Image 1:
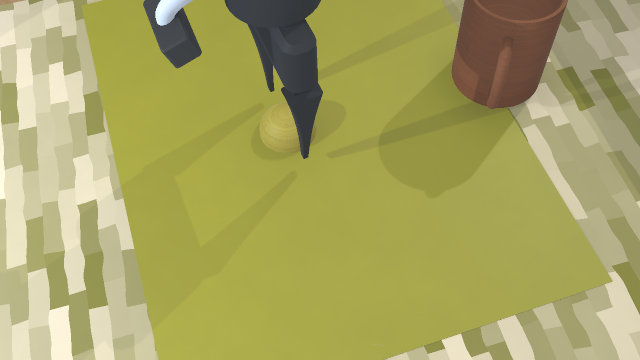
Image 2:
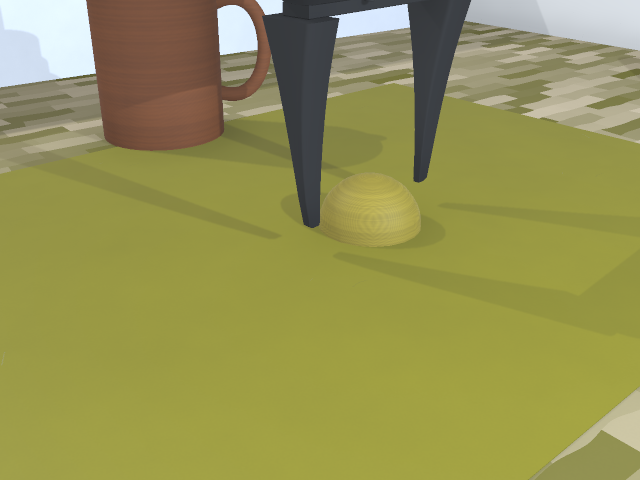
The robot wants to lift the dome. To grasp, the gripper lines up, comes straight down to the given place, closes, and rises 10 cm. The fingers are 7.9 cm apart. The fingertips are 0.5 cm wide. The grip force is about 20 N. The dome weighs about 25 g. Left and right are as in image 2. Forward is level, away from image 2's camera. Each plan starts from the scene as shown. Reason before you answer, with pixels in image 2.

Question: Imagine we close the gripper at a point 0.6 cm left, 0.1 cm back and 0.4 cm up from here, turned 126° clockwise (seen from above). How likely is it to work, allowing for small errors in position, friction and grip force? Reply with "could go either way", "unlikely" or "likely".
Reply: Open fingertips: [343, 168] and [378, 225]
Their height above the table: 1.7 cm
Way in: clear.
The fingers overlap it by 1.0 cm from their tips.
They meet a corner or a slope.
That's too steep for friction to hold.
Answer: unlikely

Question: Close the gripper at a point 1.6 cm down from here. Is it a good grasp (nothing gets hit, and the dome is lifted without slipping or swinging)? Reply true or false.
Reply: Open fingertips: [317, 252] and [415, 207]
Their height above the table: -0.3 cm
Way in: a finger hits the table at [313, 252].
Answer: false
